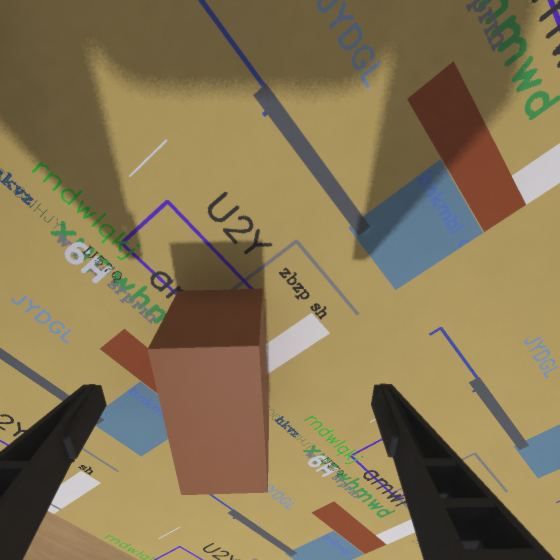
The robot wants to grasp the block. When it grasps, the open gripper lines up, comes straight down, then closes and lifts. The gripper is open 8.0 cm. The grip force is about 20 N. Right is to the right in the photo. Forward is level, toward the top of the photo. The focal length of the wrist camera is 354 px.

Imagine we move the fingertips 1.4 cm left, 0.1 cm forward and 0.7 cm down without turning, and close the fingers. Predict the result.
The fingers miss it, and close on air.
